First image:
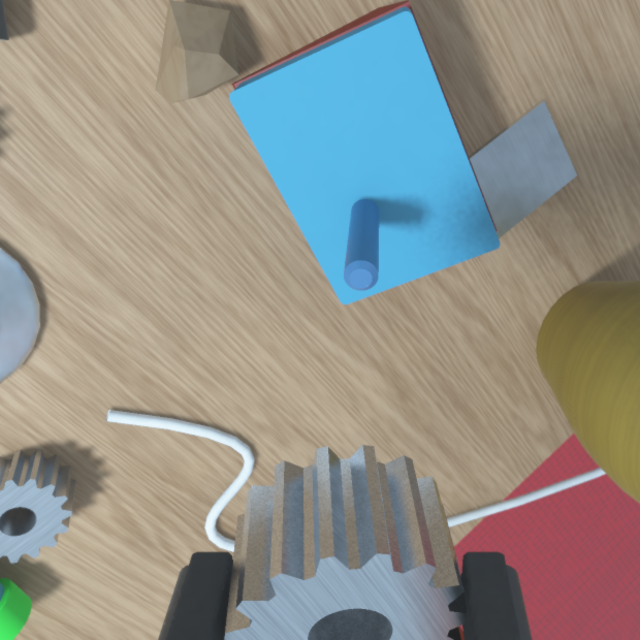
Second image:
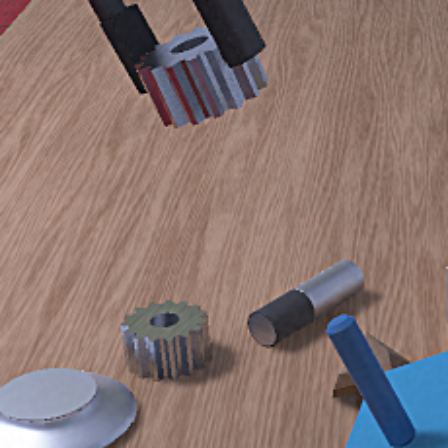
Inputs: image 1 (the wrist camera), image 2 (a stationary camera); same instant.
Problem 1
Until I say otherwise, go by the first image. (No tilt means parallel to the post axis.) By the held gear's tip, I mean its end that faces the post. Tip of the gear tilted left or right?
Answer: Left
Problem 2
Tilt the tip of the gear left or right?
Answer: Right
